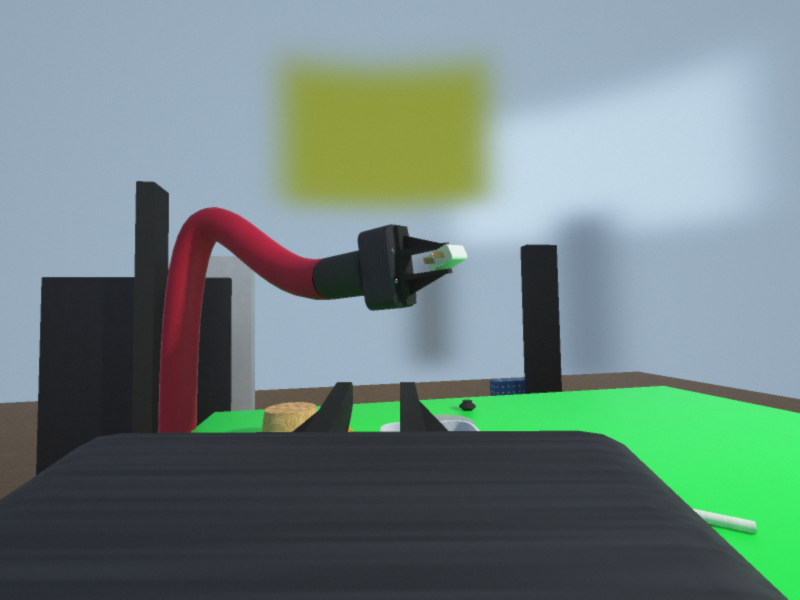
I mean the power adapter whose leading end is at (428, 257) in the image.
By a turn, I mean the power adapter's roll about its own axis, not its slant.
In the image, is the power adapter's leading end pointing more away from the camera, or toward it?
Toward

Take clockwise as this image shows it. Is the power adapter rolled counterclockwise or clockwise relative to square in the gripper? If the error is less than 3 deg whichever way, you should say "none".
Counterclockwise

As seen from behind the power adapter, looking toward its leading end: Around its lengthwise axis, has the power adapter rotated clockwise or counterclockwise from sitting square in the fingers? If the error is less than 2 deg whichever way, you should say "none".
Clockwise

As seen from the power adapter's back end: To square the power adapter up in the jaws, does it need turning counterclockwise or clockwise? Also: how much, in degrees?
19 deg counterclockwise

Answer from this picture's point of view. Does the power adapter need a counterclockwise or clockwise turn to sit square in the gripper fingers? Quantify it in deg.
19 deg clockwise
